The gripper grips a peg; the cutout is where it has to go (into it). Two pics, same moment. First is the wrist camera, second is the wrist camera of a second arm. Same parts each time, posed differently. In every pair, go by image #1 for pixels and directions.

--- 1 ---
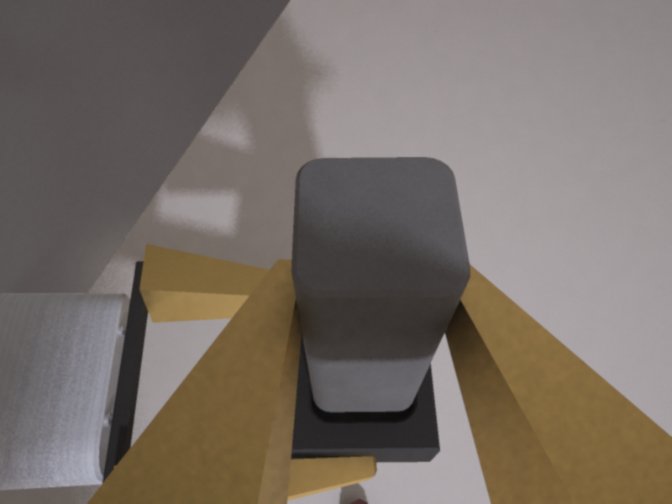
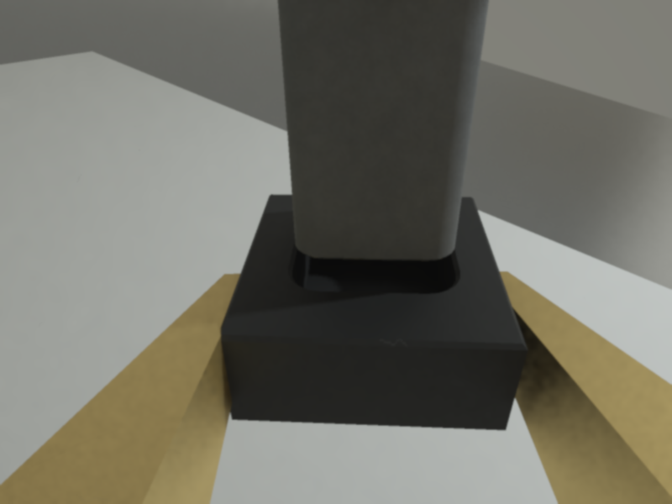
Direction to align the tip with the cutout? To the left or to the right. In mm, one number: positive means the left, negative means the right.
0.0

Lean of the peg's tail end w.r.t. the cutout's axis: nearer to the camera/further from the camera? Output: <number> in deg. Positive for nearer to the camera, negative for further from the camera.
0

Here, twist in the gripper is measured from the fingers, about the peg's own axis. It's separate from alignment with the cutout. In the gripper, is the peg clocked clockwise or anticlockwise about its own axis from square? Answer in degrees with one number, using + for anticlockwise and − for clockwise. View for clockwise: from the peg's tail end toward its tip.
0

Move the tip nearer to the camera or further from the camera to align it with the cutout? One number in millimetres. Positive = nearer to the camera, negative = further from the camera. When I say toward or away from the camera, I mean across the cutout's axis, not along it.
0.0

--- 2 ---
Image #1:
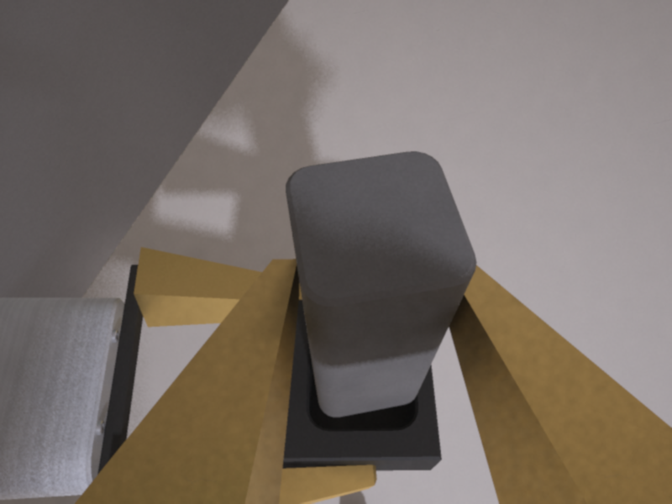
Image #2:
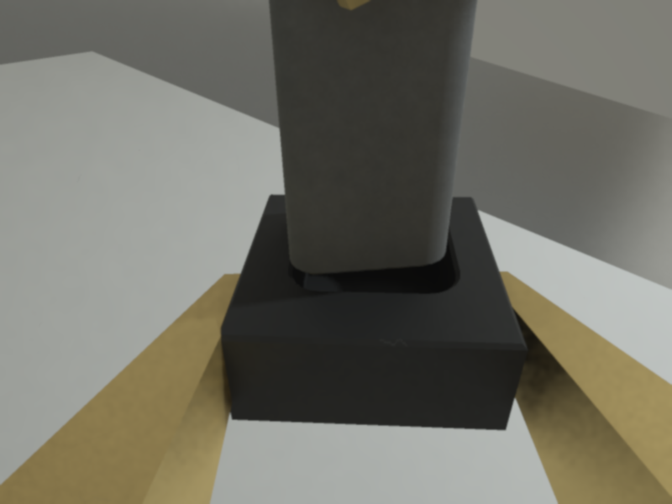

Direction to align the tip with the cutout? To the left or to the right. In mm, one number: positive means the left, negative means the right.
-0.4

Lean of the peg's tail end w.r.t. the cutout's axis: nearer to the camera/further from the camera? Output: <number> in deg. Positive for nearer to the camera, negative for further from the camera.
0

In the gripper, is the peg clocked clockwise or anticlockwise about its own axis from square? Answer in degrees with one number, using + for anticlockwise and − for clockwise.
10

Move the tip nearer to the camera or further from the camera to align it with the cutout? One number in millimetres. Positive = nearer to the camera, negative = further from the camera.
3.6
